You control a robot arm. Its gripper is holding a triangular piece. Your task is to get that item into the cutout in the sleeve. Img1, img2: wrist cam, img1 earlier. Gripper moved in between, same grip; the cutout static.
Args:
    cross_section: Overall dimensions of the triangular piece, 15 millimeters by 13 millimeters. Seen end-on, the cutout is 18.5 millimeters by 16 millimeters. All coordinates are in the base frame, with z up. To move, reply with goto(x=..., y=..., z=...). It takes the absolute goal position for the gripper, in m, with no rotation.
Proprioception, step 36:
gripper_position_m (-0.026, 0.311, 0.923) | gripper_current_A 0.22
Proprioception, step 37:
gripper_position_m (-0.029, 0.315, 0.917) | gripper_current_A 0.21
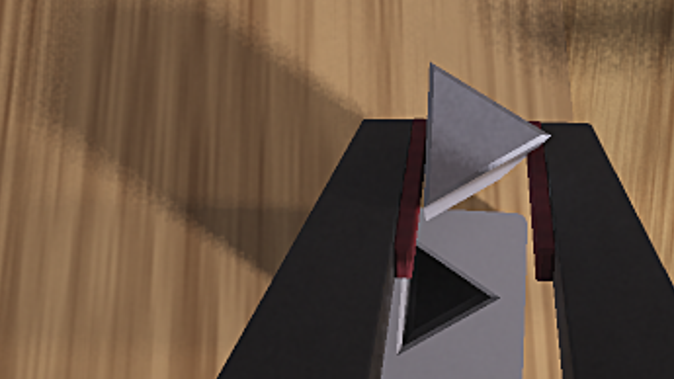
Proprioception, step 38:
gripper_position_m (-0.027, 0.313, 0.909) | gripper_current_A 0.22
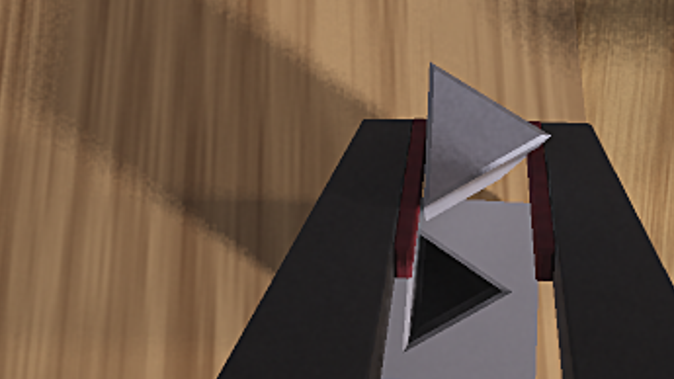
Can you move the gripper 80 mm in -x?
goto(x=-0.107, y=0.313, z=0.909)

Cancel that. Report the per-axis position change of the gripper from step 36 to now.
(-0.001, 0.002, -0.014)
